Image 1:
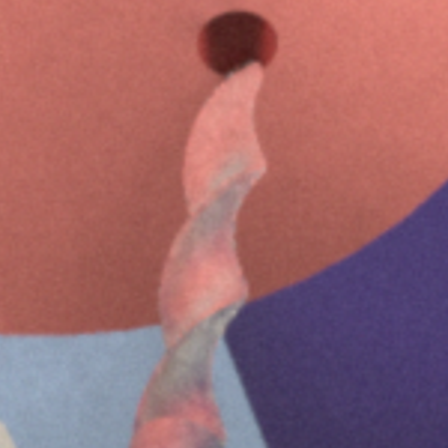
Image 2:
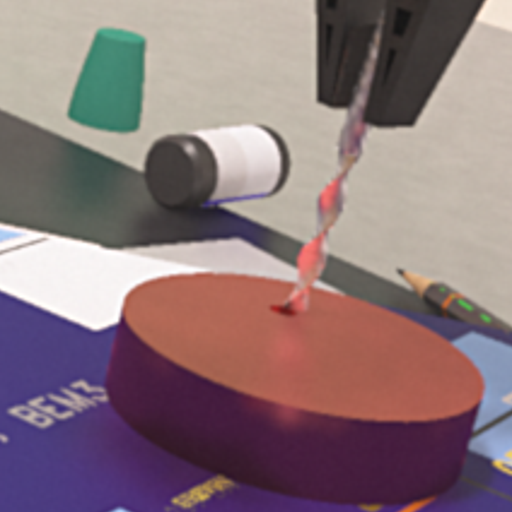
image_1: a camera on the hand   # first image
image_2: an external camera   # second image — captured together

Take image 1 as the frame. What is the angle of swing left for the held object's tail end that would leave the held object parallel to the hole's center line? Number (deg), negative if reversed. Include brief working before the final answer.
Leading end at (238, 90)
30 mm back along its center line: (200, 312)
If it were straight, that would be at (254, 330)
The difference has a component of 52.3 px left
At about 13.46 px/mm, that's 52.3 / 13.46 = 3.9 mm
Its tail end leans asin(3.9 / 30) = 7° that way, so its leading end points right
Answer: -7
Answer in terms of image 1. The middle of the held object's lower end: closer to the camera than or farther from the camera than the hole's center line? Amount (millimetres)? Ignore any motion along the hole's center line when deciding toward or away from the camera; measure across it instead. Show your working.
Image 1: leading end at (238, 90), hole at (237, 44)
Image 2: leading end at (295, 307), hole at (282, 310)
Let g be the gap along the axis, d the offset away from image 1's camera, and s the offset to the right in image 1
s ≈ -0.2 mm
In image 1 it looks 3.9 mm out along the axis: 0.58 g + 0.81 d = 3.9
In image 2 it looks 1.5 mm out along the axis: 0.94 g + 0.27 d + 0.19 s = 1.5
Solving: g = 0.3 mm, d = 4.6 mm
Answer: 4.6 mm farther
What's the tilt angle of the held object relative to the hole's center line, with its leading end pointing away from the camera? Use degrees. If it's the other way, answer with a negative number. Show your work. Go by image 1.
If it were straight, the held object would be seen about 37° from end-on
It's seen about 34° from end-on
Its tail end leans 37 - 34 = 3° closer to the camera, so its leading end points farther from the camera
Answer: 3
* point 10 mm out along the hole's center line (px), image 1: (242, 116)
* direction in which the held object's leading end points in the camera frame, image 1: [0.11, -0.57, 0.82]
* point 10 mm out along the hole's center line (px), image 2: (292, 274)
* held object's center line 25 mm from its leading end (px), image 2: (324, 221)
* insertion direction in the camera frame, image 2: [-0.14, 0.94, 0.32]
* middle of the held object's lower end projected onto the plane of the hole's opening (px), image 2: (295, 308)
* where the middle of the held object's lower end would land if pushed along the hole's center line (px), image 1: (237, 88)
